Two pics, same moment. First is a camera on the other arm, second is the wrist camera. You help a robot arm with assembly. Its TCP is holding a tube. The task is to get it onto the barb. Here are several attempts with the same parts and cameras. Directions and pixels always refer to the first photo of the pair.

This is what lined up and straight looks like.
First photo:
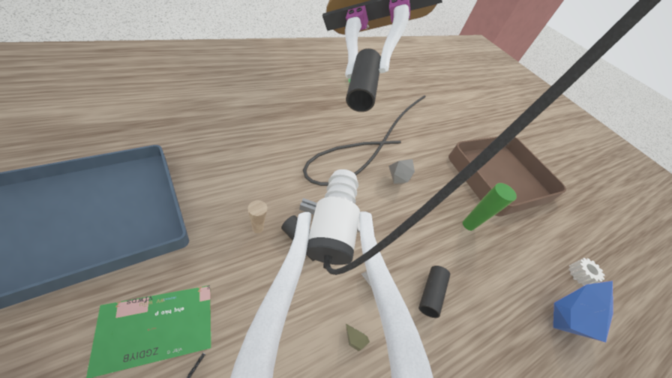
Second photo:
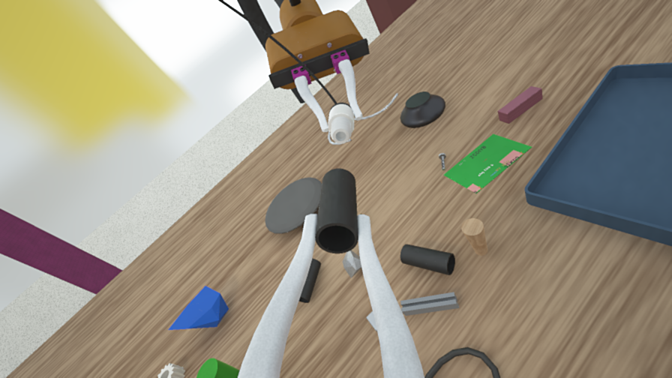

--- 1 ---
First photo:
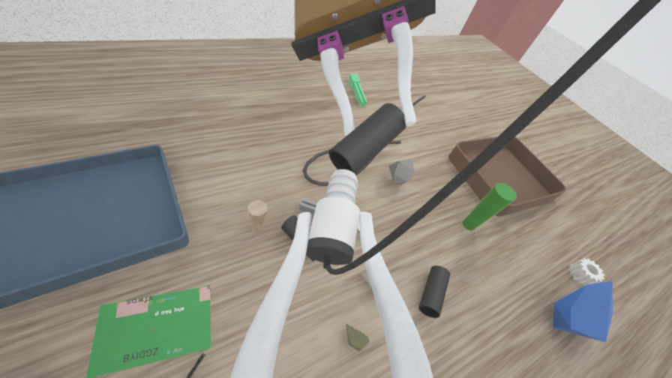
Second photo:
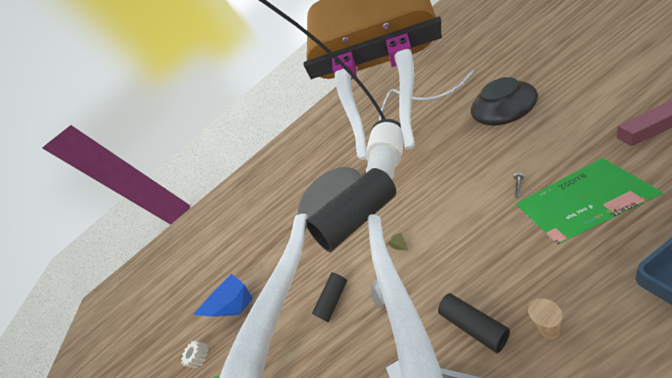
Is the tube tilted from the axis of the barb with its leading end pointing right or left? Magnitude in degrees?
33° left
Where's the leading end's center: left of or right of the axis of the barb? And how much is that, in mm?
3.9 mm left
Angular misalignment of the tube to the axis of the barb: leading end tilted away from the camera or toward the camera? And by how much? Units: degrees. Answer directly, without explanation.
10° away
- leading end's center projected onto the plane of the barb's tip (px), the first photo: (338, 173)
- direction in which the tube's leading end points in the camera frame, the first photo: [-0.70, 0.64, -0.32]
